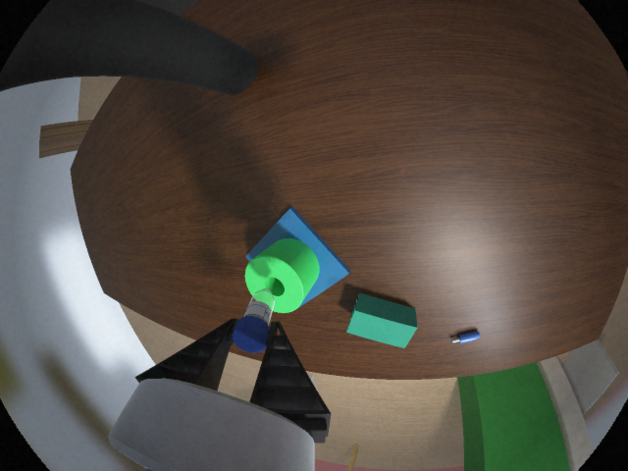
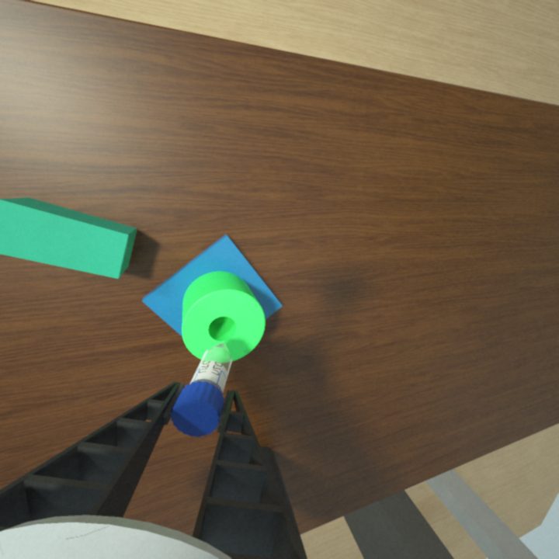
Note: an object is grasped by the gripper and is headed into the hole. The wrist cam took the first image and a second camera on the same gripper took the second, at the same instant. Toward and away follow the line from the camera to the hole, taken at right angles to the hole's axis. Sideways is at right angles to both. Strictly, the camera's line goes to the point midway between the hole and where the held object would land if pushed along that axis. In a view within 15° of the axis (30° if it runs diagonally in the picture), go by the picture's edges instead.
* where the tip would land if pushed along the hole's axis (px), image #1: (274, 281)
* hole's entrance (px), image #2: (222, 328)
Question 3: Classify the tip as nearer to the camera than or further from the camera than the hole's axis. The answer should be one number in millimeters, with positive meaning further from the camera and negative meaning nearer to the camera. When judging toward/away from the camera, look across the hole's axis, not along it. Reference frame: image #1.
-5
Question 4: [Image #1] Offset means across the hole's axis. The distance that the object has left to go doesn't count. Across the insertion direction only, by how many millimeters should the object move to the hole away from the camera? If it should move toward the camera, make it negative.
+5 mm
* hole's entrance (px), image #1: (274, 286)
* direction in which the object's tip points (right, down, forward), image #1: [0.00, -0.30, 0.95]
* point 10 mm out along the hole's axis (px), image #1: (269, 292)
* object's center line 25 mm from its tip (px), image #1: (261, 305)
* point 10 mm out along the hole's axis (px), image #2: (224, 335)
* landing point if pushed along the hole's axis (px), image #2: (220, 335)
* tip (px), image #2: (222, 345)
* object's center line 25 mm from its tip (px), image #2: (214, 366)
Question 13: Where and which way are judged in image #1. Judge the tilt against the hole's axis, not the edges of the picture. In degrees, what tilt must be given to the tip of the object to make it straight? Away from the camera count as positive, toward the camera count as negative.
-14°
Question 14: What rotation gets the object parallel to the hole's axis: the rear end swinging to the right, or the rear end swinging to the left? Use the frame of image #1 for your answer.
left
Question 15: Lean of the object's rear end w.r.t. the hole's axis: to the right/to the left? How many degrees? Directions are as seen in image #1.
13 deg right
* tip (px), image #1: (267, 289)
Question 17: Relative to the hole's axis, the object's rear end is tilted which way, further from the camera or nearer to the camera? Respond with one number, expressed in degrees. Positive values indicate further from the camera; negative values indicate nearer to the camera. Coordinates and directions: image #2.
-4
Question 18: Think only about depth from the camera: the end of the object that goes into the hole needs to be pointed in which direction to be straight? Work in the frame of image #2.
Toward the camera
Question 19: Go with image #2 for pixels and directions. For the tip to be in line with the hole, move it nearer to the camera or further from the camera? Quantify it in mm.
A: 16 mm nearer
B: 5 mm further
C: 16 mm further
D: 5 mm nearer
D
